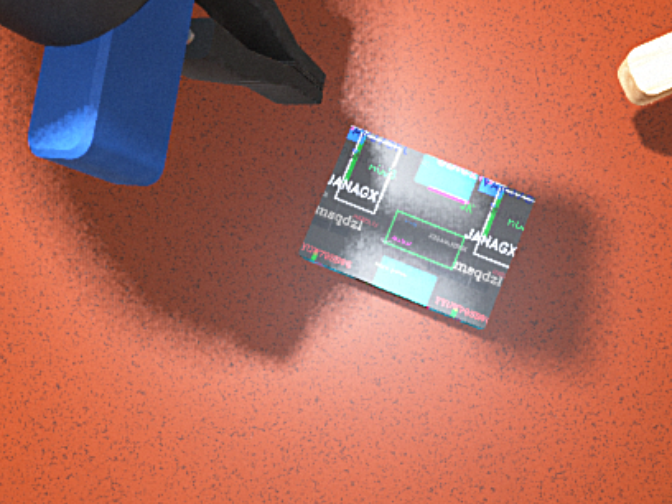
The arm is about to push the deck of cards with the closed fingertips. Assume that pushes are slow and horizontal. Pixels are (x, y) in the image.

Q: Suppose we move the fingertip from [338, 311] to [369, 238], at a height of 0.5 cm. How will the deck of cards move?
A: It slides, and turns clockwise by about 15° (seen from above).
